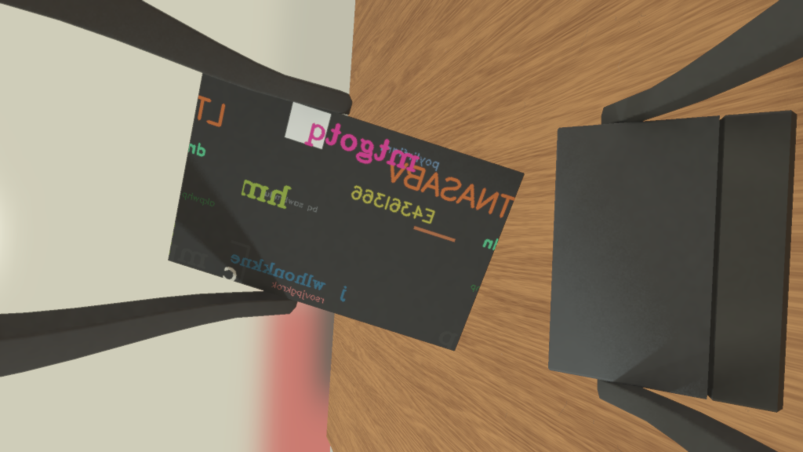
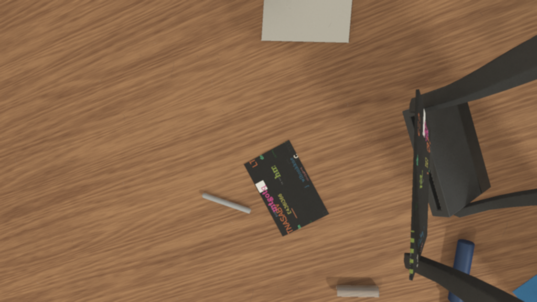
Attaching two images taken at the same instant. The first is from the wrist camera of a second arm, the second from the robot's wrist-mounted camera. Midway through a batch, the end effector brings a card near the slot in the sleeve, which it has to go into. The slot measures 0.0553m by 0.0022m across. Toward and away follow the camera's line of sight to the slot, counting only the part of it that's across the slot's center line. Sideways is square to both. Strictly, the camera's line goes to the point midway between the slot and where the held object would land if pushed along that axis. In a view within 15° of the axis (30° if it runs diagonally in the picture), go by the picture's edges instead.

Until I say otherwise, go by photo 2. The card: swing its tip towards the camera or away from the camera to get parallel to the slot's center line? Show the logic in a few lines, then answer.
If it were straight, the card would be seen about 39° from end-on
It's seen about 2° from end-on
Its back end leans 39 - 2 = 37° towards the camera, so its tip points away from the camera
Answer: towards
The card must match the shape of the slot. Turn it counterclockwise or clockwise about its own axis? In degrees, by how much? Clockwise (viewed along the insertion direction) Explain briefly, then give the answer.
Across its tip, its midline runs from [426, 232] to [429, 132]
Matched to the slot, that would run from [437, 233] to [419, 133]
So it's rolled about 11° clockwise
Answer: counterclockwise, 11°
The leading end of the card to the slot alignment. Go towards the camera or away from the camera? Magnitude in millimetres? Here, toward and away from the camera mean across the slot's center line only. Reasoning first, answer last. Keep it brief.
Photo 2: tip at [428, 182], slot at [425, 163]
Photo 1: tip at [487, 267], slot at [557, 248]
Let g be the gap along the axis, d the offset away from photo 2's camera, and s the offset downward in photo 2
s ≈ 9.0 mm
In photo 2 it looks 4.1 mm out along the axis: 0.6 g + 0.8 d - 0.03 s = 4.1
In photo 1 it looks 17.8 mm out along the axis: 0.97 g - 0.23 d + 0.09 s = 17.8
Solving: g = 16.0 mm, d = -6.5 mm
Answer: away, 6.5 mm
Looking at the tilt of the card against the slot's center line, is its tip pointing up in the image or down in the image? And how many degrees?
down, 2°
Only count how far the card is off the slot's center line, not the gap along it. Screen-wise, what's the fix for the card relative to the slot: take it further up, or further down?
Take it further up on the screen.
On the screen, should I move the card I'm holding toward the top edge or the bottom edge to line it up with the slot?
top
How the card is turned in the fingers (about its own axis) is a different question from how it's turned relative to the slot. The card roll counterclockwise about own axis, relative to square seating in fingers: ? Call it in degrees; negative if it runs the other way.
0
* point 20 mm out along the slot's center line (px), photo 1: [487, 245]
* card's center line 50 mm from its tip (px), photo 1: [312, 210]
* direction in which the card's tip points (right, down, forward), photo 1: [0.95, 0.31, 0.02]
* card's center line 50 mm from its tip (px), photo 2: [421, 182]
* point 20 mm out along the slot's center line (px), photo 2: [403, 175]
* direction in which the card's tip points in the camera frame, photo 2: [0.48, 0.07, 0.87]
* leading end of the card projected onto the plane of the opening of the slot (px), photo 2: [444, 172]
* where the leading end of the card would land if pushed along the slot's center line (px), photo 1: [546, 271]
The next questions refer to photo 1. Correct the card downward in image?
No
